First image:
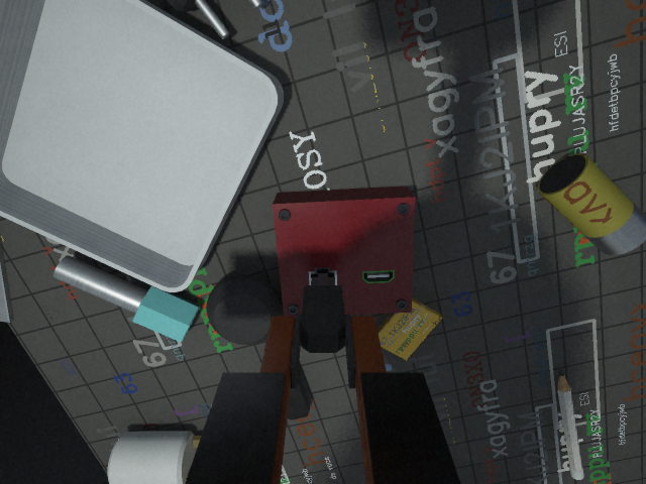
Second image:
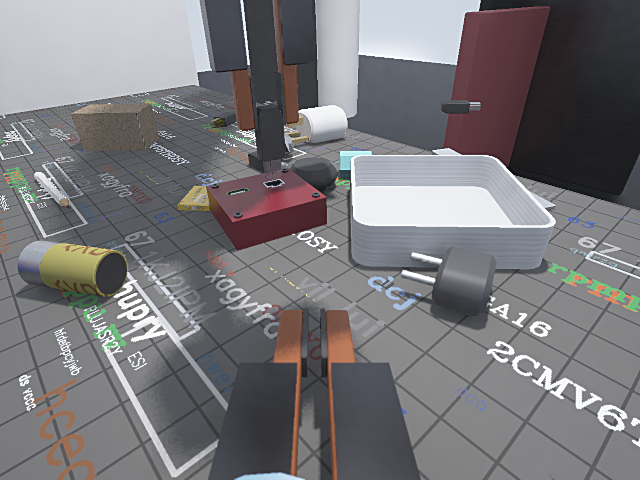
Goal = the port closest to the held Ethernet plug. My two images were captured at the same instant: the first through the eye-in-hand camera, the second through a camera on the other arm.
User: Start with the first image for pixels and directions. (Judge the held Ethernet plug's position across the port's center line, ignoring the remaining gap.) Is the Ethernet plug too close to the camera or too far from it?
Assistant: Too close
